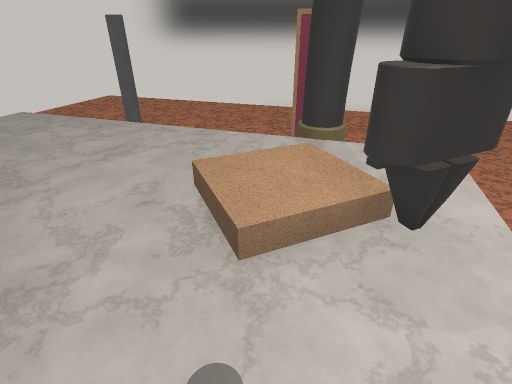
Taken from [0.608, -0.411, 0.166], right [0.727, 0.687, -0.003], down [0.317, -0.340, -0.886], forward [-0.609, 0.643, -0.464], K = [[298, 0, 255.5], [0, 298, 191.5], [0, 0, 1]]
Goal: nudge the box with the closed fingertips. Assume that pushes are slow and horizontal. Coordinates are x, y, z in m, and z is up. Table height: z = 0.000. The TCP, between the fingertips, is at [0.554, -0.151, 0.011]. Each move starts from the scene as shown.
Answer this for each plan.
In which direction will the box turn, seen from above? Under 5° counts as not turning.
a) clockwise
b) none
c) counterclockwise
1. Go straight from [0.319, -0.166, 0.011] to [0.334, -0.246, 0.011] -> c
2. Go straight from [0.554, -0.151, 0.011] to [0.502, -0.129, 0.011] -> c
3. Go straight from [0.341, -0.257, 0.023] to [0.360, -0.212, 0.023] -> a
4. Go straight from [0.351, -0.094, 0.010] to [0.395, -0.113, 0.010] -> a
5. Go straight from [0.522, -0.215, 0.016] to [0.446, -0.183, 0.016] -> b
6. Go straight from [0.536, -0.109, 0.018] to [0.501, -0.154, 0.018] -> a
